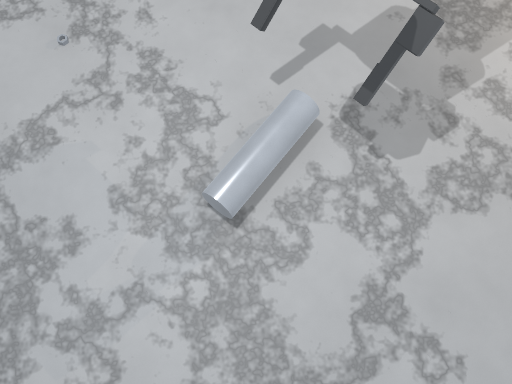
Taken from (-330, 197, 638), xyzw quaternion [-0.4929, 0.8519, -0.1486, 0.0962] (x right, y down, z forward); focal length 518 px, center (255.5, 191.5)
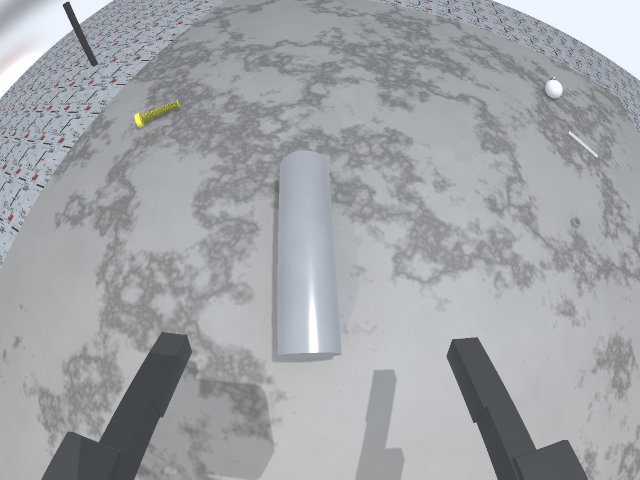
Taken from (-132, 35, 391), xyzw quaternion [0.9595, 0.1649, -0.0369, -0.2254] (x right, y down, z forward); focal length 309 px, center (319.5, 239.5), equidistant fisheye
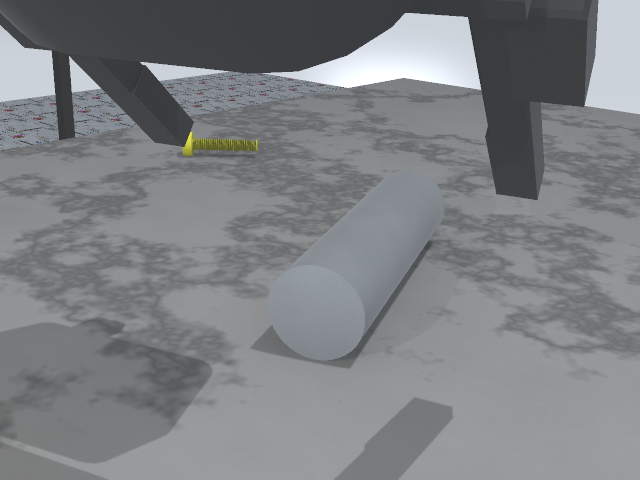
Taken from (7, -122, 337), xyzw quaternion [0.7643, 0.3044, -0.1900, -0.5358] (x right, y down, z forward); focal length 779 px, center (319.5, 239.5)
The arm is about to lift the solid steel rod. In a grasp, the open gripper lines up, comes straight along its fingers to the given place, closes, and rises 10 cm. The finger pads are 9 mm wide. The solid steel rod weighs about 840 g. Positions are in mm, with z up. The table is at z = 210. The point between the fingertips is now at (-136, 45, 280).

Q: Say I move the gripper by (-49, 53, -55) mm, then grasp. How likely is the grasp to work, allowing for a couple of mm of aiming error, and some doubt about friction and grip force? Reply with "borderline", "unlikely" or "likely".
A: likely
